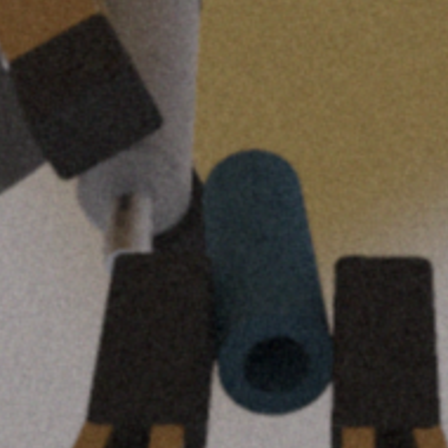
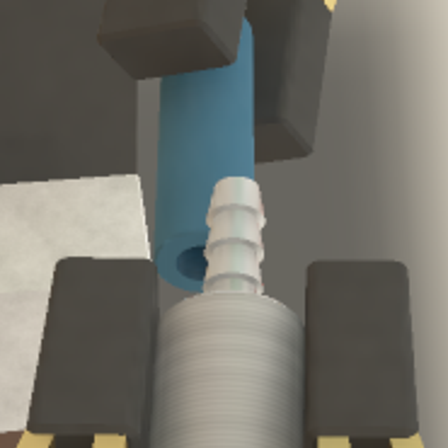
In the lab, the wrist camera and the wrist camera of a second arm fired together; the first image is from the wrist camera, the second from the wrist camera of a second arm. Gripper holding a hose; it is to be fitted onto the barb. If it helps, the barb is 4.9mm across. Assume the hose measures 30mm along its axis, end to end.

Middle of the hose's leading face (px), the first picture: (252, 192)
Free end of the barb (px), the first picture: (125, 266)
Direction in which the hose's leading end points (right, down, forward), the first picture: [-0.15, -0.36, 0.92]
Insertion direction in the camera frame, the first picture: [-0.09, -0.42, 0.90]
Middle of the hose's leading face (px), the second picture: (204, 263)
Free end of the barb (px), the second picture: (236, 189)
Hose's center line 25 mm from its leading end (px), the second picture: (206, 70)
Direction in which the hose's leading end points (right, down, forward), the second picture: [0.05, 0.70, -0.71]
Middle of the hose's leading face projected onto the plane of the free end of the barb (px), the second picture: (202, 287)
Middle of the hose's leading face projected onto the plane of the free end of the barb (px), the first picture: (251, 178)
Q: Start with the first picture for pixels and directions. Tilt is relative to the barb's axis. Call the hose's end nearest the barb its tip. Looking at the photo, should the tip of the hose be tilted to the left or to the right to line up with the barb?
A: To the right.
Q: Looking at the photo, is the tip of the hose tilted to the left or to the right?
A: To the left.
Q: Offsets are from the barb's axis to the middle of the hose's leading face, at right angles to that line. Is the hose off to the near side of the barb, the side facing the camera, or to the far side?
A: near
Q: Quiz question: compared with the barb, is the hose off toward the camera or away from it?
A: Toward it
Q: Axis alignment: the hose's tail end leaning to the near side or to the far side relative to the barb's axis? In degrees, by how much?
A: Near side, 4°
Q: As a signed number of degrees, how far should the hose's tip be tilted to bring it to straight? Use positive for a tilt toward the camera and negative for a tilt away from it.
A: +4°
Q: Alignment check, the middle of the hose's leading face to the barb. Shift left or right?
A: Left
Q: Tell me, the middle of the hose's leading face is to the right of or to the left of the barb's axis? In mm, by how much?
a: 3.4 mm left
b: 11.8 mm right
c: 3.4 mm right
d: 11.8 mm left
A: b
